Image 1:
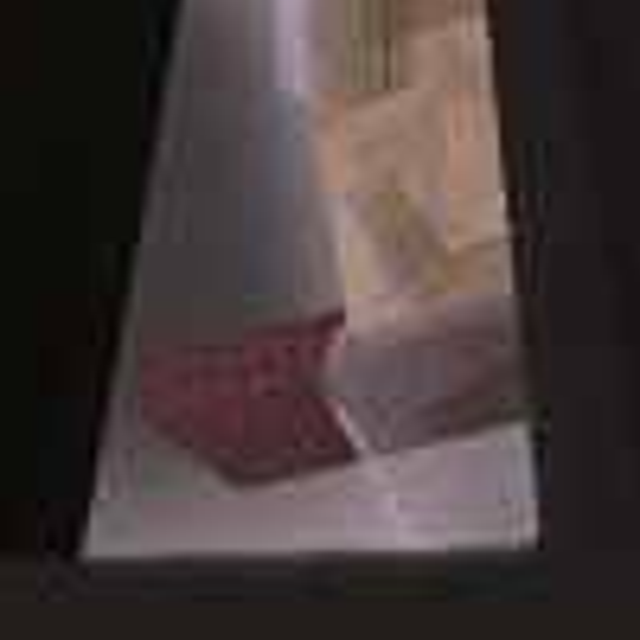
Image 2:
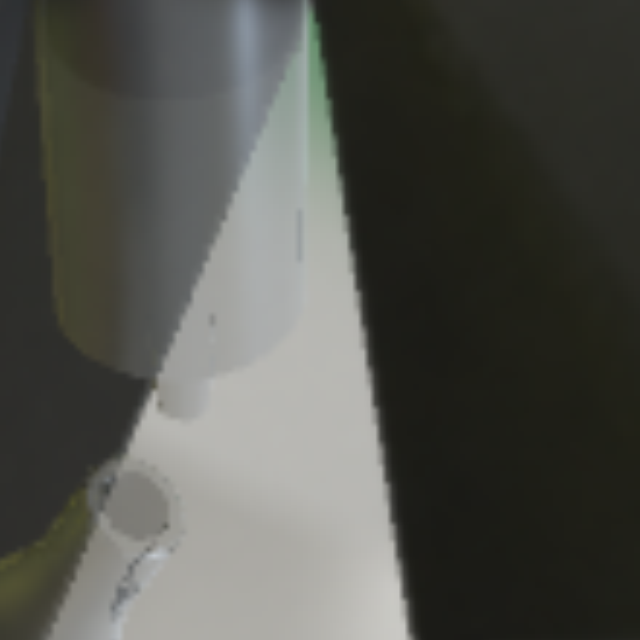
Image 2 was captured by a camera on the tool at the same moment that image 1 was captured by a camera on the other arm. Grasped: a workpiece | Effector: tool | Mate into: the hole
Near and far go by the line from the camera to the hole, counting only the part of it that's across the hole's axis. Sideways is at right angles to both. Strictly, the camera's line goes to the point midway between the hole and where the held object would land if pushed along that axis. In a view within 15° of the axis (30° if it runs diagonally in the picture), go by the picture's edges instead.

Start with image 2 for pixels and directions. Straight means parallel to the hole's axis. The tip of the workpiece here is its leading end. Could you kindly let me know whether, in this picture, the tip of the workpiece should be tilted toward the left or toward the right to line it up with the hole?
The tip should be tilted toward the left.
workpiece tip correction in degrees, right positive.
-26
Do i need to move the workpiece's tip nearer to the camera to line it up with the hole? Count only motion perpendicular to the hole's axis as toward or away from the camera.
yes
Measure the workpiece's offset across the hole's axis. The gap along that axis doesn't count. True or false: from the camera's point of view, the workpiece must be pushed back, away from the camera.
False
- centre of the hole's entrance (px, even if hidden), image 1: (345, 81)
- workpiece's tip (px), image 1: (367, 186)
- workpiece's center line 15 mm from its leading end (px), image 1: (456, 344)
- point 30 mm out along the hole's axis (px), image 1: (349, 445)
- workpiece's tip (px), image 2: (183, 401)
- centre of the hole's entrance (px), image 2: (135, 505)
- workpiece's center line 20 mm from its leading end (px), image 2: (177, 220)
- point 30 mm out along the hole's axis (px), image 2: (283, 306)
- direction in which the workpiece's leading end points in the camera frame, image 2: [0.01, 0.87, 0.49]
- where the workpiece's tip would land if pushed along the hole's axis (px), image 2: (136, 465)
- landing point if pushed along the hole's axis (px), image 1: (366, 59)
